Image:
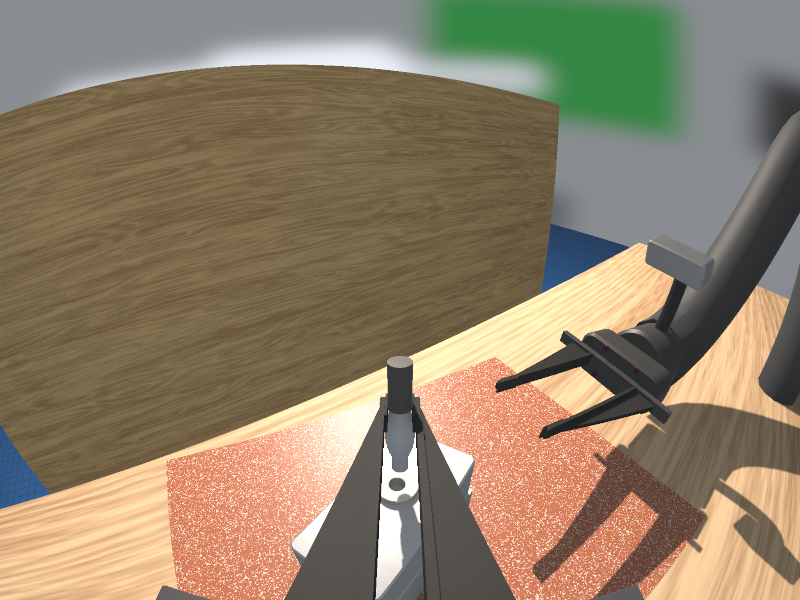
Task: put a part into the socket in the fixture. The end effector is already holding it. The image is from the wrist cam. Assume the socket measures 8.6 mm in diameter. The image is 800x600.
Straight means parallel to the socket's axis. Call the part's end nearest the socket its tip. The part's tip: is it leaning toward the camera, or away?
toward
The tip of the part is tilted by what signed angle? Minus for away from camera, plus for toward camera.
+8.0°
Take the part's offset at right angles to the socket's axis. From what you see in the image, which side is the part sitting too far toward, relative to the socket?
The right
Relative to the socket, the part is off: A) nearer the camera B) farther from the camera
B
